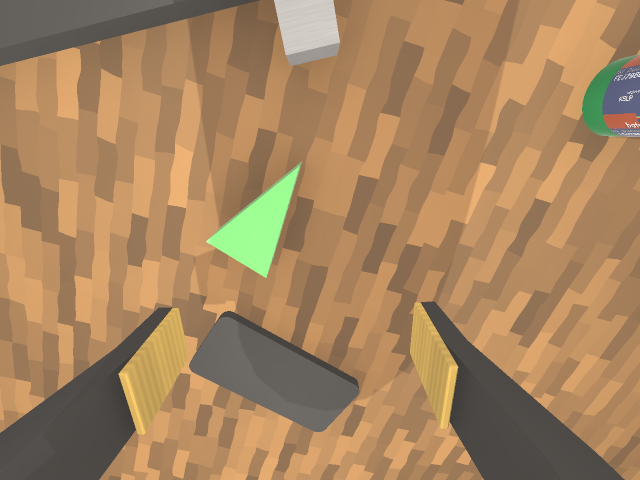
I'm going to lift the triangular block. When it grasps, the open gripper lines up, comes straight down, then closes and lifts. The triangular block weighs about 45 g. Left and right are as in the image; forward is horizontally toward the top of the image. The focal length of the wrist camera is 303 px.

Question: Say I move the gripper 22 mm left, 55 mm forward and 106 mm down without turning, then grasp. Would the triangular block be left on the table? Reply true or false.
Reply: false

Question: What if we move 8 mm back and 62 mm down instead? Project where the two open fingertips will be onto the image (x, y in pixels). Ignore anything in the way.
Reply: (230, 277) and (379, 274)

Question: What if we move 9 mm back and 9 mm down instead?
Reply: (196, 337) and (403, 332)

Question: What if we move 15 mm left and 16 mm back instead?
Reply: (153, 366) and (370, 362)

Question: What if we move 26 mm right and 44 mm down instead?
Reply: (270, 279) and (438, 275)

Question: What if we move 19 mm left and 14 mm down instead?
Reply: (152, 312) and (356, 308)

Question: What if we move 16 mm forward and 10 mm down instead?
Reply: (188, 282) and (408, 277)

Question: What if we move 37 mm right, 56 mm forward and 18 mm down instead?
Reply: (279, 178) and (512, 172)
